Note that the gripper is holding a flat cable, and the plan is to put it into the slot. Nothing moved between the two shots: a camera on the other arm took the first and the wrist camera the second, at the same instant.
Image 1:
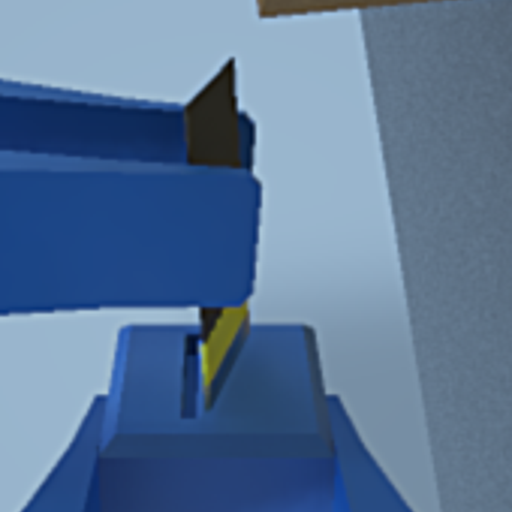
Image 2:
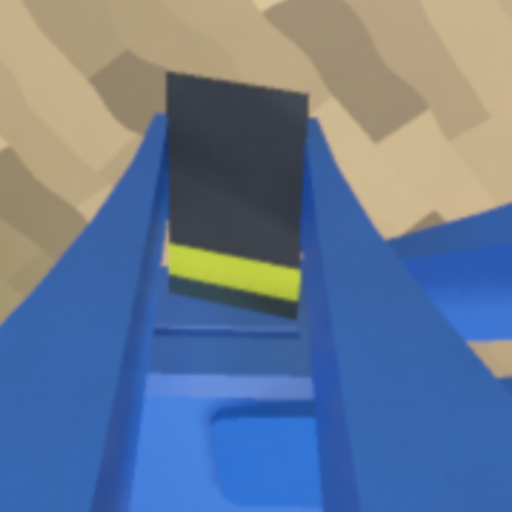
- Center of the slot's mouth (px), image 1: (191, 372)
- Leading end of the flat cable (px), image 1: (229, 369)
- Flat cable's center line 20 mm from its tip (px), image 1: (221, 239)
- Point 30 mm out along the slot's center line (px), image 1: (189, 172)
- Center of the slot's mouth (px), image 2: (226, 332)
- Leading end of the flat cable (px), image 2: (232, 305)
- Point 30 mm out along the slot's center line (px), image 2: (229, 166)
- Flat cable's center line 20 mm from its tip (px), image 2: (234, 203)
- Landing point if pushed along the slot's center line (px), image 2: (232, 310)
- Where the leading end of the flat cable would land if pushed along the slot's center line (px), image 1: (229, 375)

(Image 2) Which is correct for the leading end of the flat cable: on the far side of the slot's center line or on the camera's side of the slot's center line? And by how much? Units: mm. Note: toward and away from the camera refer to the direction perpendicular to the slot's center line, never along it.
5.3 mm to the far side

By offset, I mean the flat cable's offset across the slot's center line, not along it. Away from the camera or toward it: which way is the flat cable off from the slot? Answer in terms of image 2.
away

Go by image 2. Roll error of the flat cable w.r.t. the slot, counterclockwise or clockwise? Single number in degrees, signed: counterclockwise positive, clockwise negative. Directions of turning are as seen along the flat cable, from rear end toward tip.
-15.7

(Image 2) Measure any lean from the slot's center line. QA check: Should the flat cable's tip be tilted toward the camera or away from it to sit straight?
The tip should be tilted 3.4° toward the camera.

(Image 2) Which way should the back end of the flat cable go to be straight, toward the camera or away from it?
Away from the camera, by 3.4°.

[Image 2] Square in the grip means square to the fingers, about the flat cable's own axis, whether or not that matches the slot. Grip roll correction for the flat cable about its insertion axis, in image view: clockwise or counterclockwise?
counterclockwise

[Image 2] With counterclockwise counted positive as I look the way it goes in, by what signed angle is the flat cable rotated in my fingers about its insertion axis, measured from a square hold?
-15.7°

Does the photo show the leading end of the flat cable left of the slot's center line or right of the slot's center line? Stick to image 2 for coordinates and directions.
Right

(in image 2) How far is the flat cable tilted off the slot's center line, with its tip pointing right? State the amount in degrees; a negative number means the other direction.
+0.2

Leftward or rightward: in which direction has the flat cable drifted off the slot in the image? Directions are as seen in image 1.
Rightward

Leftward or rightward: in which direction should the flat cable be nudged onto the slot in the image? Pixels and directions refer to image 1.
Leftward
